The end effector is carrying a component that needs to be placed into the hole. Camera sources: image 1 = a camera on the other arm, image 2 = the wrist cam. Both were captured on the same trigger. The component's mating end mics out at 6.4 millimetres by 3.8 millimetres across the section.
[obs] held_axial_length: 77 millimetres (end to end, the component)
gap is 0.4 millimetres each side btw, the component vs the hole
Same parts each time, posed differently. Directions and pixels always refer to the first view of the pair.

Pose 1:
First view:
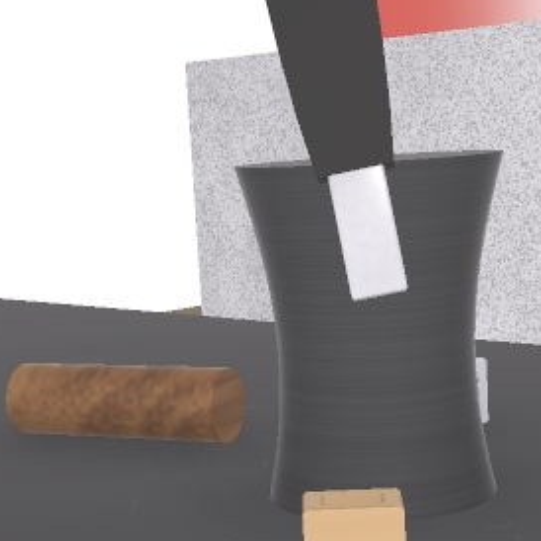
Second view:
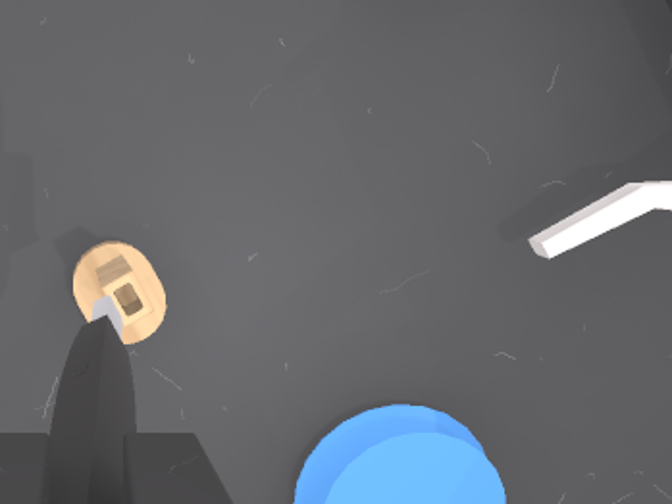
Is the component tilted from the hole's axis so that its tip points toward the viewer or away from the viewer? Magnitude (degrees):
toward, 11°
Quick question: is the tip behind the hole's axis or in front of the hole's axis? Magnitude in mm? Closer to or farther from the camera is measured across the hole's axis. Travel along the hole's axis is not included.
behind, 4.7 mm
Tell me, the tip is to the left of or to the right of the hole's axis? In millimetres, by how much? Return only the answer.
right, 4.2 mm
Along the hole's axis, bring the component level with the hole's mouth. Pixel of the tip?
[388, 486]

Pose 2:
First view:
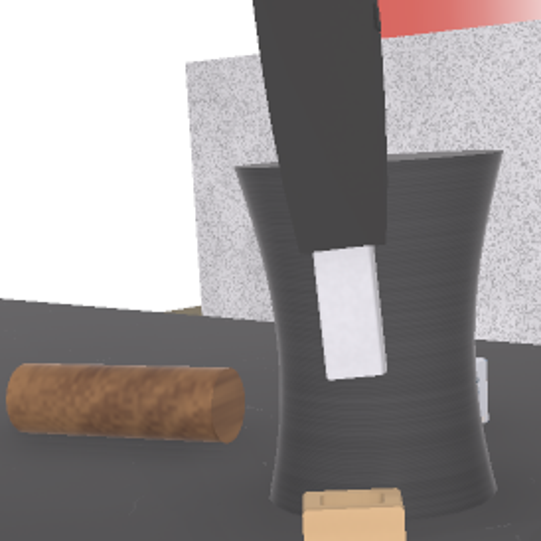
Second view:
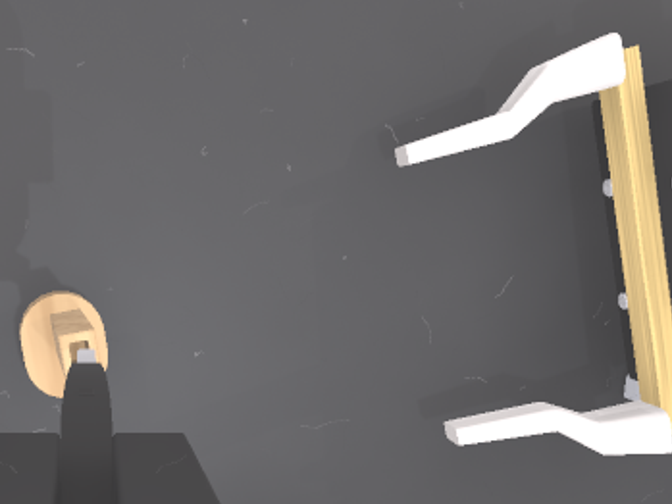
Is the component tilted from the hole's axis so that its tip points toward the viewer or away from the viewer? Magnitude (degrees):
toward, 6°
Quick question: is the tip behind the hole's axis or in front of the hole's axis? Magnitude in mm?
in front, 0.1 mm
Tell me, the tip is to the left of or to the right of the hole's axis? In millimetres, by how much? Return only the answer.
right, 1.2 mm
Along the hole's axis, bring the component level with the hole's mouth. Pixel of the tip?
[363, 498]

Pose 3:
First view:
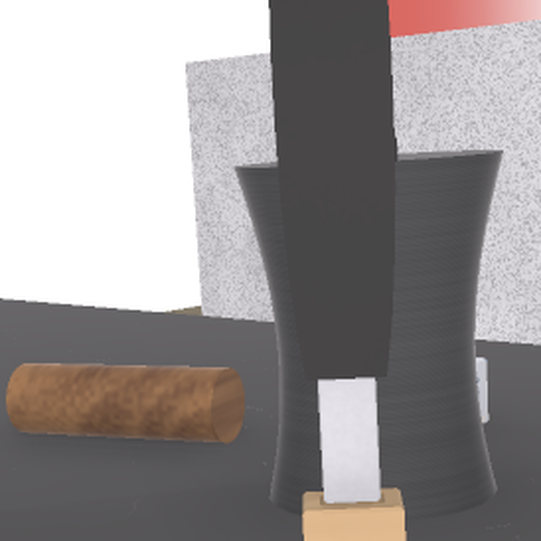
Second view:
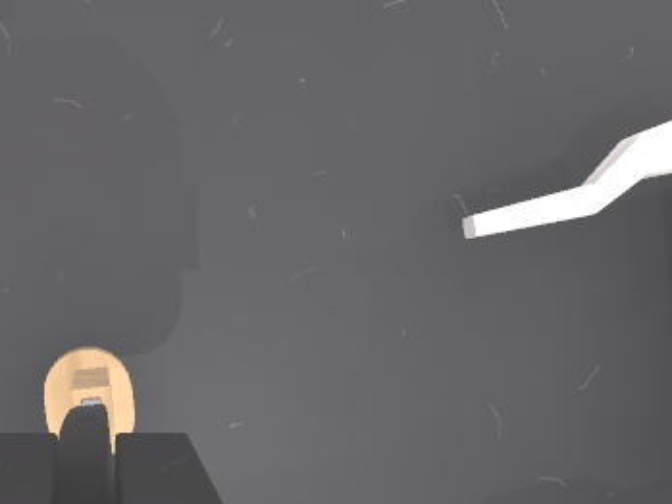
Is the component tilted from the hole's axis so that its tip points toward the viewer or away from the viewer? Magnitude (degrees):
0°
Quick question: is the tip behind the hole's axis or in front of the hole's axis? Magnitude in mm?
0.0 mm
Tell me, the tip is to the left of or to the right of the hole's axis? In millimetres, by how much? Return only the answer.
0.0 mm
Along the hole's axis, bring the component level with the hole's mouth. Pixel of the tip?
[352, 499]

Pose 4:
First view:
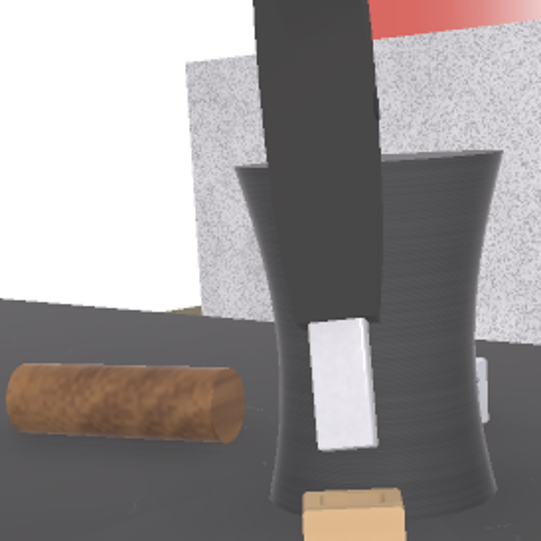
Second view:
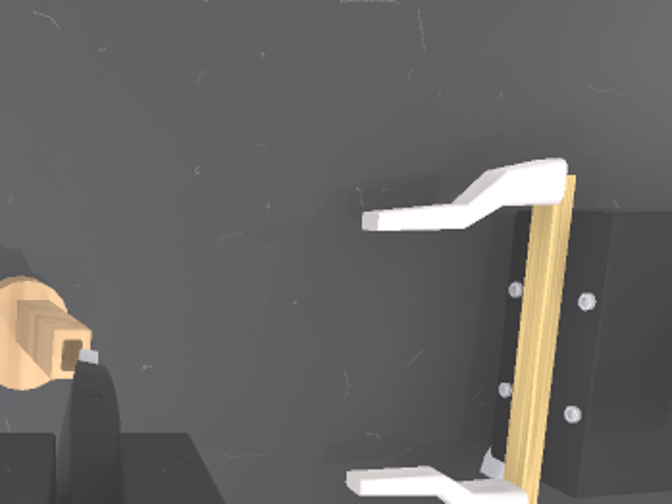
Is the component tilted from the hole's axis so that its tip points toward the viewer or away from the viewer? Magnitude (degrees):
toward, 17°
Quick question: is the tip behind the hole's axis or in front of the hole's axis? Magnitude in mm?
in front, 1.4 mm
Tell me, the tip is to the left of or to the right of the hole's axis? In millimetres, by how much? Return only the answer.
left, 0.2 mm
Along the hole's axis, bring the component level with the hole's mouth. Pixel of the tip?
[350, 502]

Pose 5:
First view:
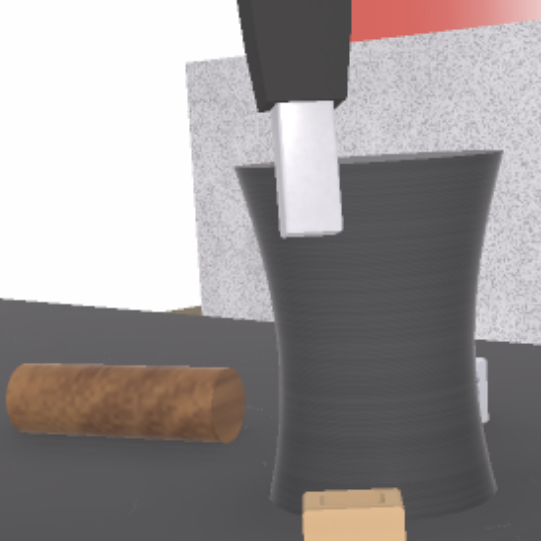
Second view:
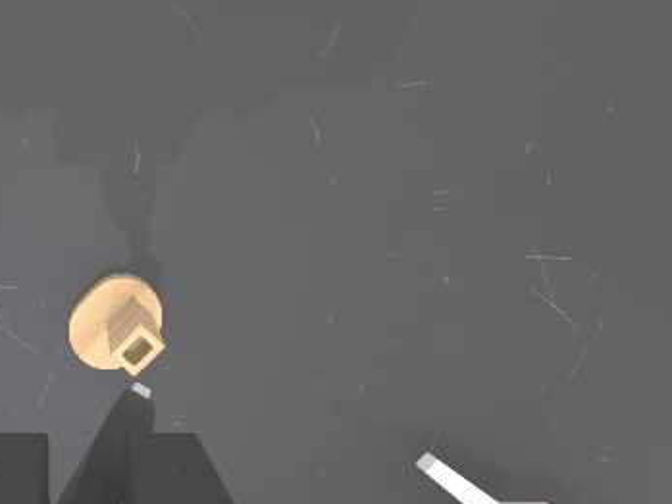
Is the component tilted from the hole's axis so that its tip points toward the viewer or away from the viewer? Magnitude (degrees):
toward, 11°
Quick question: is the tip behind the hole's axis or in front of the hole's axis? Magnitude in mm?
0.0 mm
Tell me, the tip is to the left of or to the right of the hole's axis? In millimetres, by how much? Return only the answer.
left, 3.1 mm
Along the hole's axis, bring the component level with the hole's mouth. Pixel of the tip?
[325, 500]
